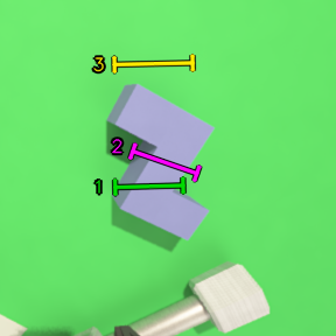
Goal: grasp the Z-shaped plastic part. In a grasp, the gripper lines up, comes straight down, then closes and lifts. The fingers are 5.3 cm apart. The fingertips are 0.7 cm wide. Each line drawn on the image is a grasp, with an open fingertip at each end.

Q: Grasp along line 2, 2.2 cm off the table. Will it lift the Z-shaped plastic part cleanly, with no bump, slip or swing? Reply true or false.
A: true
